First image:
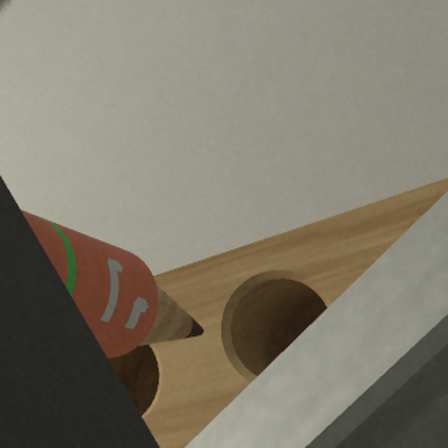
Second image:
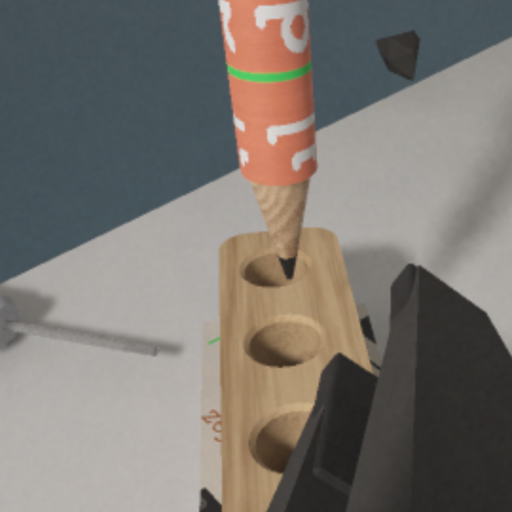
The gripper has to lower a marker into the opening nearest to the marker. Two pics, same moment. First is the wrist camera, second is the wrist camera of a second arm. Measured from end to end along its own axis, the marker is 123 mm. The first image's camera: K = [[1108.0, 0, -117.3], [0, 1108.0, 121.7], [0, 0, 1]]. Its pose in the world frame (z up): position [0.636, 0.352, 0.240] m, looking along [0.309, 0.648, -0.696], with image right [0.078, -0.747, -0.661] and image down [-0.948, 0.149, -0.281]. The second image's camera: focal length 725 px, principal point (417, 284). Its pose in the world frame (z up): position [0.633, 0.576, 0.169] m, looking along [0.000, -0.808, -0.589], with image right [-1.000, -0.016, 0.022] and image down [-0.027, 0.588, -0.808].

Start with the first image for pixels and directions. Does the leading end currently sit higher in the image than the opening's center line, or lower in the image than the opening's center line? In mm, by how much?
lower, 4.7 mm

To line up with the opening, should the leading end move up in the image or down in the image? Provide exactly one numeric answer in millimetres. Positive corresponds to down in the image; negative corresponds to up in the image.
-4.7

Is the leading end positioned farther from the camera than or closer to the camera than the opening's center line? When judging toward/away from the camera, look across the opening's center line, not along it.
farther

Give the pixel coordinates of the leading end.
(199, 330)

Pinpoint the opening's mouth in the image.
(277, 328)

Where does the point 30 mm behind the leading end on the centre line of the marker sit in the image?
(104, 301)

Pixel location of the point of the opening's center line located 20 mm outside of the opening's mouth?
(227, 310)

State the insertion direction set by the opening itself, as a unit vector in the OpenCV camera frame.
[0.66, 0.28, 0.70]

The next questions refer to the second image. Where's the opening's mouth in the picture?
(285, 339)

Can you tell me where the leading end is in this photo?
(289, 278)

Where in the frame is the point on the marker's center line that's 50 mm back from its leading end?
(270, 71)

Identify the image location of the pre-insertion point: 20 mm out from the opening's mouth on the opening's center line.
(278, 276)

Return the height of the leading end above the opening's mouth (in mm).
22.5 mm

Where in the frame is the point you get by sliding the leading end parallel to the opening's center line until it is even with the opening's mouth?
(296, 349)

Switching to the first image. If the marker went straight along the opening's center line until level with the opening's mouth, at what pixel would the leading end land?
(256, 349)
